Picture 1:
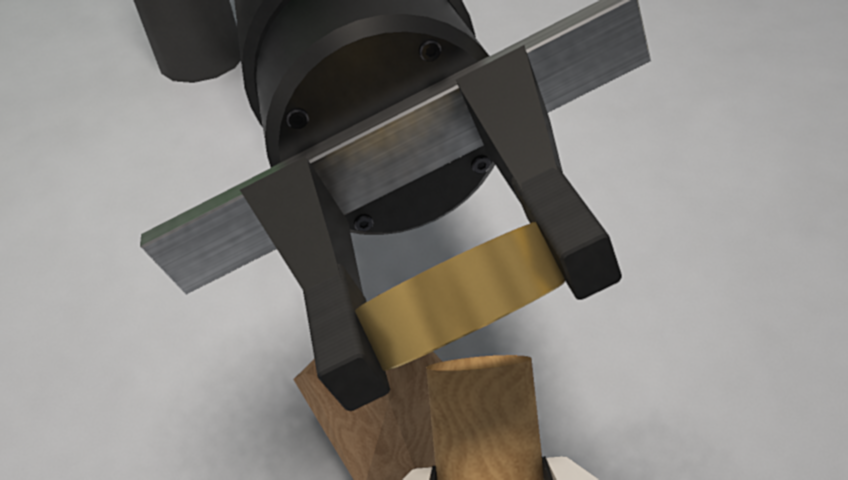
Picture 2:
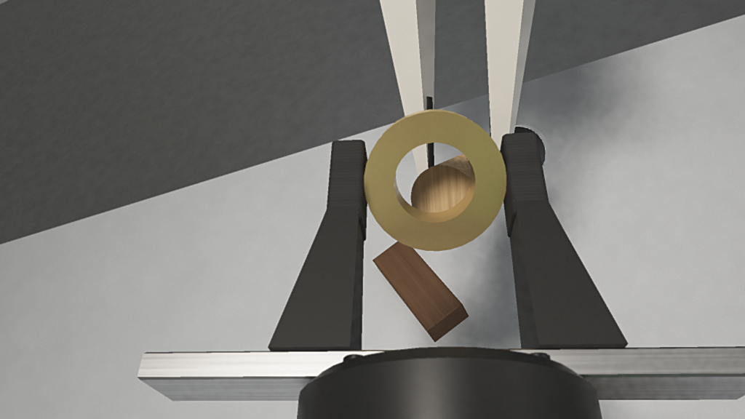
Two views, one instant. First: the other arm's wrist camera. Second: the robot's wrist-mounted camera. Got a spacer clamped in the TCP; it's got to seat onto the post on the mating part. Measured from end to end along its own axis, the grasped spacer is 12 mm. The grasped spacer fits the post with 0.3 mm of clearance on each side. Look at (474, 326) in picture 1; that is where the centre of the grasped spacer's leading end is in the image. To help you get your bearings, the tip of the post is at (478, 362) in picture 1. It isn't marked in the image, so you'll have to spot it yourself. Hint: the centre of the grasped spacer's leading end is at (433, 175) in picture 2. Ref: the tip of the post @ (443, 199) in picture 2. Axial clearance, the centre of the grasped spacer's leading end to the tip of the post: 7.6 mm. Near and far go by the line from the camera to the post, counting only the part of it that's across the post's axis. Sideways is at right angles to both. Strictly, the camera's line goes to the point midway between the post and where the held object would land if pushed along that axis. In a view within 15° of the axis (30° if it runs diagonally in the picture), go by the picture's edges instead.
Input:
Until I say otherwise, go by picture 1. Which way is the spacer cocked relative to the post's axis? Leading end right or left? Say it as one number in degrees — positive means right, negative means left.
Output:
21
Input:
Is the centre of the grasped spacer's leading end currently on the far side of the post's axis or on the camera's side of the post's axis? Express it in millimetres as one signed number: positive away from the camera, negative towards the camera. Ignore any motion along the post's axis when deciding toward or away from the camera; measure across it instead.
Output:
-8
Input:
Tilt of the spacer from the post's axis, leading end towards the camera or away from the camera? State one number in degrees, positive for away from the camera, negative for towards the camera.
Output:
-1
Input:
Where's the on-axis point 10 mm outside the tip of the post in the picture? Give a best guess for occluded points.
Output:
(473, 311)
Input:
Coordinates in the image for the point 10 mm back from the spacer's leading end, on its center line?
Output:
(450, 277)
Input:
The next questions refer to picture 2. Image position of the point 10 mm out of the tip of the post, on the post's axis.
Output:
(431, 206)
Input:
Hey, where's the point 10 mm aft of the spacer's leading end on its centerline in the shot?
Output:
(434, 181)
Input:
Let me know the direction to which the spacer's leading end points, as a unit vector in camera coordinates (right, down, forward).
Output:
[0.07, -0.23, 0.97]
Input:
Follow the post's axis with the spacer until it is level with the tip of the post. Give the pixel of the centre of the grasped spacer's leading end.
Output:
(441, 172)
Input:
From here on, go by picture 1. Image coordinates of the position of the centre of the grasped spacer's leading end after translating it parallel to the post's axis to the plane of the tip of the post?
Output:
(478, 367)
